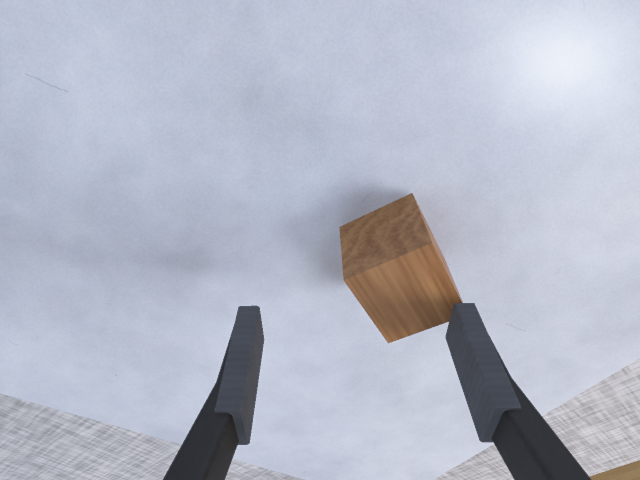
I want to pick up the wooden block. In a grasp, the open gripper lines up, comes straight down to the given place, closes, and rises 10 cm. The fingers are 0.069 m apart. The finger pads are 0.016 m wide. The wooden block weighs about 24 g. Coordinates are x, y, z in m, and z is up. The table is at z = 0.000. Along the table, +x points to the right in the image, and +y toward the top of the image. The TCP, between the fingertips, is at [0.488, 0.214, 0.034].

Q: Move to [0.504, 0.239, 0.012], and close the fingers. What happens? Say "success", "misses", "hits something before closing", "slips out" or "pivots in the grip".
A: success

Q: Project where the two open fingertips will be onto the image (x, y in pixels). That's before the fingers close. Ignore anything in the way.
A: [304, 234] and [485, 232]

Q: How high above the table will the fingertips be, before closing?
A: 0.012 m
